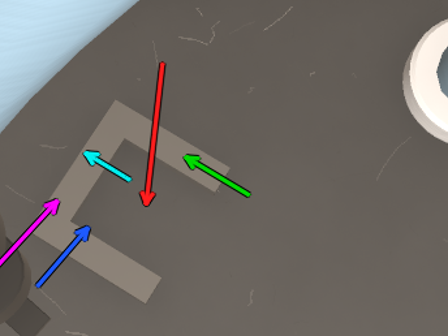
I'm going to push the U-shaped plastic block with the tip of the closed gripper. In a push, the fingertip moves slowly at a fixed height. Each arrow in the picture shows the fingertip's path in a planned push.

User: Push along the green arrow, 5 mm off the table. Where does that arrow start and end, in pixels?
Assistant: From (248, 194) to (186, 157)

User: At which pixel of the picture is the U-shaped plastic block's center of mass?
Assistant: (118, 193)

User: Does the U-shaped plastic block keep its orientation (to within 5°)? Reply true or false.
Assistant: false
